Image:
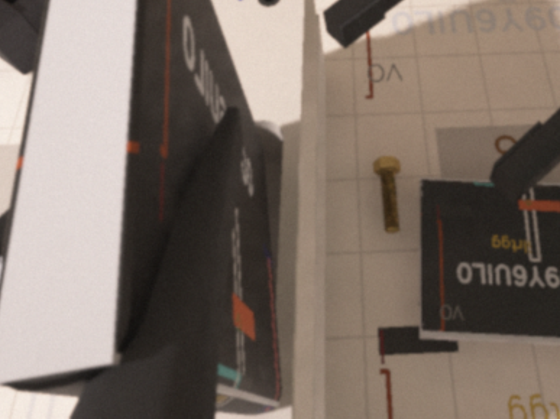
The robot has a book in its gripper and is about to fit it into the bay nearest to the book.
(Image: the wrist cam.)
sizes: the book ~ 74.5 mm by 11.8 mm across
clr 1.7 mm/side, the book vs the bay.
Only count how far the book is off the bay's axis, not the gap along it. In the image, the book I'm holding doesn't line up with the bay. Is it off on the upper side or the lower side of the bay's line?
lower

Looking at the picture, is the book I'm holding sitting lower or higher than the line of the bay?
lower

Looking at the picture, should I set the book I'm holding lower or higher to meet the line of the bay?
higher

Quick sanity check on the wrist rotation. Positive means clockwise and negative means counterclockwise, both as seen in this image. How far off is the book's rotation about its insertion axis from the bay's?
-7.4°

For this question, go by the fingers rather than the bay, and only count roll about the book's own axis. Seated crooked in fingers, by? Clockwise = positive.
-9.2°

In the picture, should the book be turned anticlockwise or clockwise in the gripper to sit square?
clockwise
